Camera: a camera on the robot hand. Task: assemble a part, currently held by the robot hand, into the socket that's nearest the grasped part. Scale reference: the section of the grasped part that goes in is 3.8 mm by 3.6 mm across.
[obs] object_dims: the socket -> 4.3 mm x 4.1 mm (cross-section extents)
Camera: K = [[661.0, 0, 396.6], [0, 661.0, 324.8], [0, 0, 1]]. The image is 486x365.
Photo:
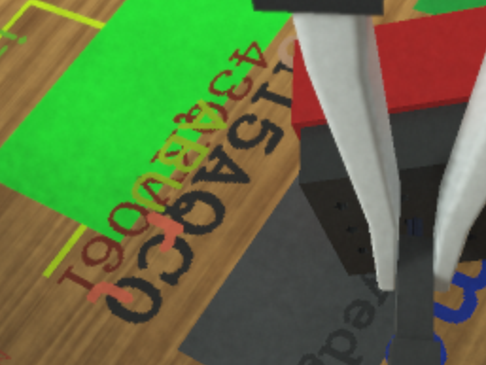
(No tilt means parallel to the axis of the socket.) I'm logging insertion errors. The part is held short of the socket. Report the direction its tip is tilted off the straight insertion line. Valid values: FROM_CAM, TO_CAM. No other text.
FROM_CAM
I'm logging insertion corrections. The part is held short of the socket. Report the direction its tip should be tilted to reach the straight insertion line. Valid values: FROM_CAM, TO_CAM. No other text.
TO_CAM
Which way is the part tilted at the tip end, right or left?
Right
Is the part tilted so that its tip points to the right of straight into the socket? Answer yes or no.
yes
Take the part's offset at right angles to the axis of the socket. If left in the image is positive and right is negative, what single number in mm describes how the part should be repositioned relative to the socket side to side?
+3.1 mm
